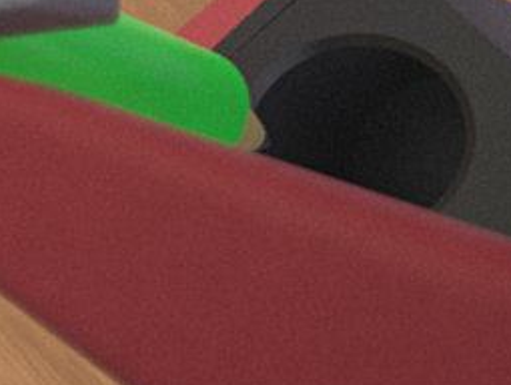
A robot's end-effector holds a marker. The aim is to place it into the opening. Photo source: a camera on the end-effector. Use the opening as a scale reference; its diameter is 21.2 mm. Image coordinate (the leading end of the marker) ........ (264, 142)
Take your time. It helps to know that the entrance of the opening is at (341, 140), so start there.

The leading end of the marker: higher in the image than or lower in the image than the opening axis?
Lower

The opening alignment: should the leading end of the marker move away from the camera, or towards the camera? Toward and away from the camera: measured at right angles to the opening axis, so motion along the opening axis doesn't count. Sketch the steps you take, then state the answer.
Leading end at (264, 142), opening at (341, 140)
Gap along the axis ≈ 0.9 mm
Pushed straight in, it lands at (268, 142)
Its miss has a component of 69.7 px away from the camera
Scale that way ≈ 9.56 px/mm
Offset = 69.7 / 9.56 = 7.3 mm
=> Towards

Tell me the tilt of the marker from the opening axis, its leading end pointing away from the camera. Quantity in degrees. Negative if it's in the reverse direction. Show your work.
If it were straight, the marker would be seen about 28° from end-on
It's seen about 25° from end-on
Its tail end leans 28 - 25 = 3° towards the camera, so its leading end points away from the camera
=> 3

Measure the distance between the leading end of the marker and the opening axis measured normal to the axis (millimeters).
7.5 mm
